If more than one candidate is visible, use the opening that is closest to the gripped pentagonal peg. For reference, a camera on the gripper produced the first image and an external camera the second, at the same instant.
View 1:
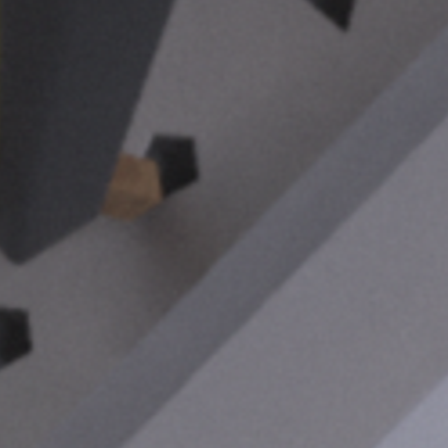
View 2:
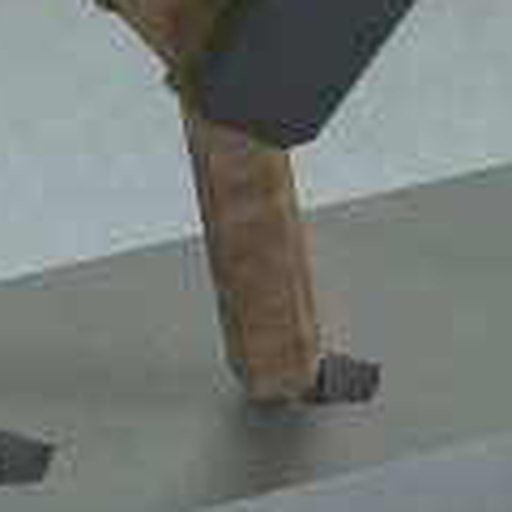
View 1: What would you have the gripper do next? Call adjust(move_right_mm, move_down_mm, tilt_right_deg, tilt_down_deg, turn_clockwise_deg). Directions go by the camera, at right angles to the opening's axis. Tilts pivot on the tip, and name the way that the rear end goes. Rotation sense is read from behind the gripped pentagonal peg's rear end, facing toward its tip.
adjust(3.6, -3.1, 7, -8, -1)
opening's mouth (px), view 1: (167, 164)
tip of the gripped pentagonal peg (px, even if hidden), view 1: (135, 188)
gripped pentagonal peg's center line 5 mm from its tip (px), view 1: (117, 183)
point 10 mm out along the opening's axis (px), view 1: (140, 139)
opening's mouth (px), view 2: (332, 379)
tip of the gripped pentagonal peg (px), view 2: (279, 374)
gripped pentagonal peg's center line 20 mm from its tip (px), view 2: (243, 175)
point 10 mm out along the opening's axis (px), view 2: (333, 273)
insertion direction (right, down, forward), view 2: [-0.02, 0.87, 0.49]
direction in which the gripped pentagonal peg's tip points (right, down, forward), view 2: [0.13, 0.80, 0.58]
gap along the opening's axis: 1.6 mm
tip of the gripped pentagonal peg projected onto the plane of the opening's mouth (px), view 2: (279, 391)
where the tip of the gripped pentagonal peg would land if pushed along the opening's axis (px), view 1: (140, 192)

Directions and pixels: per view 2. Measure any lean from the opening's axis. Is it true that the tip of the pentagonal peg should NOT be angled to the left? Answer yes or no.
no

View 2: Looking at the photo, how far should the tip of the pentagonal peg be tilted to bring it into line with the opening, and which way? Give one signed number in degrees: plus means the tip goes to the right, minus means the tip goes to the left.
-9°
